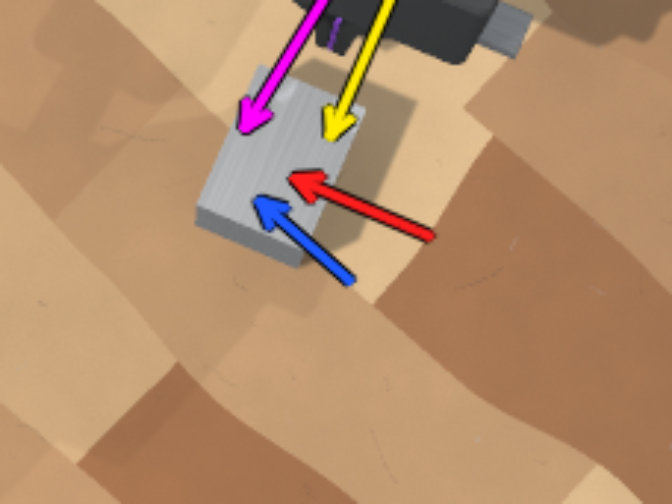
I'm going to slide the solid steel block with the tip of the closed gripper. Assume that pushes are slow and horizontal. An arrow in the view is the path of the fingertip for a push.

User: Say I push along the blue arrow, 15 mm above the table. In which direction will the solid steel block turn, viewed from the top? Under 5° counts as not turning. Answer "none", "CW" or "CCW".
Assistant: CW
